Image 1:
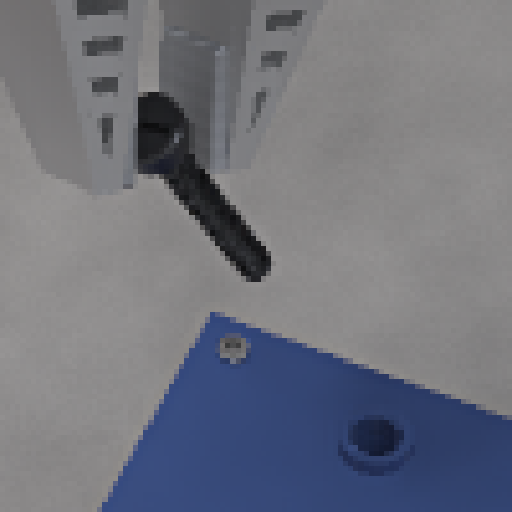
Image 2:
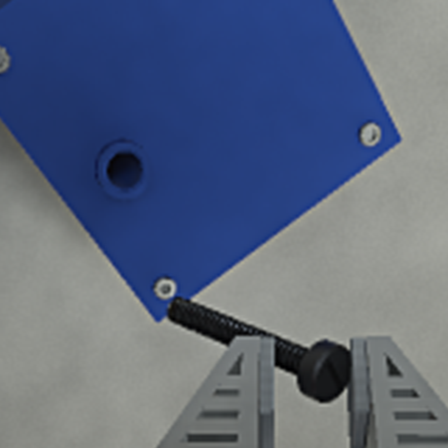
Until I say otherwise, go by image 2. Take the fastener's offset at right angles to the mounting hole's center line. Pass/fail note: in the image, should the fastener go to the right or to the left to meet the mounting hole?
To the left
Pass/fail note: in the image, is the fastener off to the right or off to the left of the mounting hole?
Off to the right
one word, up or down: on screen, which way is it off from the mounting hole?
down
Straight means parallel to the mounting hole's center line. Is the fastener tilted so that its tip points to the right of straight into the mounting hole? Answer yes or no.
no
